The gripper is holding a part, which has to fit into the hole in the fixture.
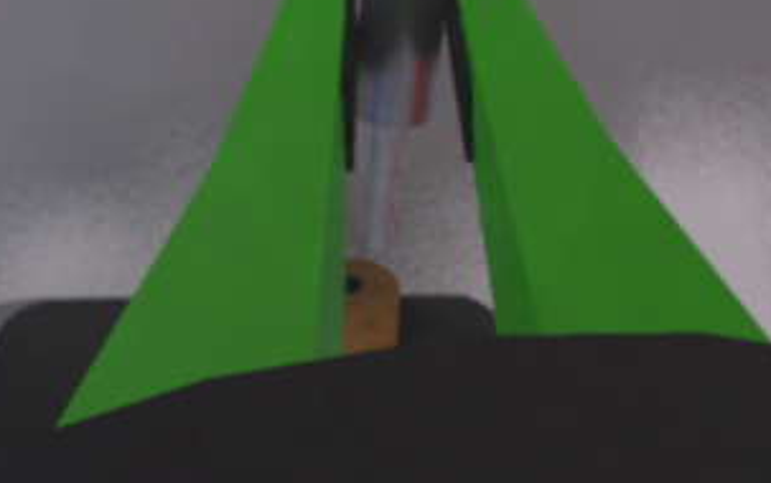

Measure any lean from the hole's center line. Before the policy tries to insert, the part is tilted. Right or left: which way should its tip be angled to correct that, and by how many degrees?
Right, 3 degrees
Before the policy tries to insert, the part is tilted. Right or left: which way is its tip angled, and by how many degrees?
Left, 3 degrees
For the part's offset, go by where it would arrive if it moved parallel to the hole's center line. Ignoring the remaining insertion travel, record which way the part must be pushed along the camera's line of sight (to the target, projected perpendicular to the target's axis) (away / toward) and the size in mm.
Away, 9 mm
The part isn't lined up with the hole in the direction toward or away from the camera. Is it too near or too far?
Too near
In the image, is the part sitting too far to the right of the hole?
Yes
